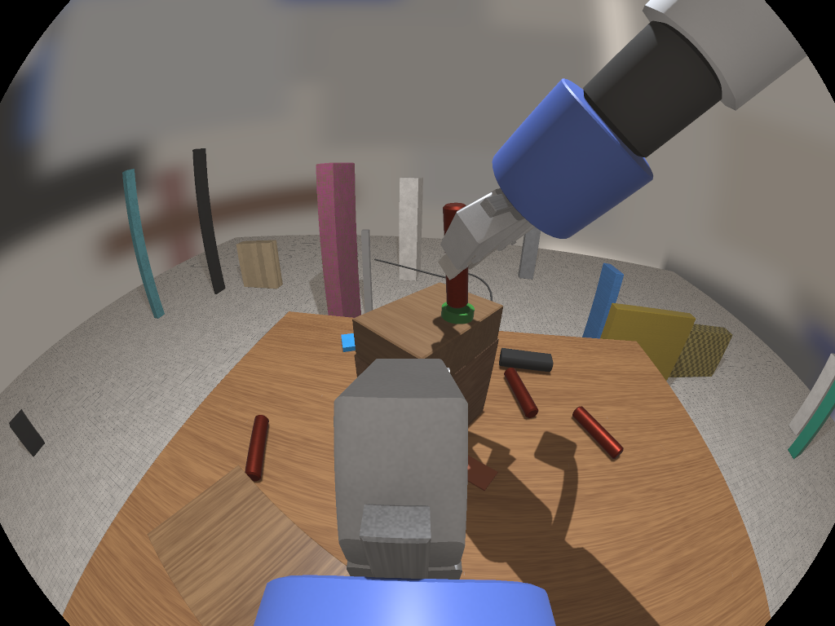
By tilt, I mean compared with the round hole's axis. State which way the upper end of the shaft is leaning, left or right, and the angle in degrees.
Left, 5 degrees

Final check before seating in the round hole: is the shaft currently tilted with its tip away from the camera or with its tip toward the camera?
It is tilted with its tip 6° away from the camera.

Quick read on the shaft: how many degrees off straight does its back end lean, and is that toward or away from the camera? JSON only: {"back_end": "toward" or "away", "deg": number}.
{"back_end": "toward", "deg": 6}

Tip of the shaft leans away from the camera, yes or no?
Yes
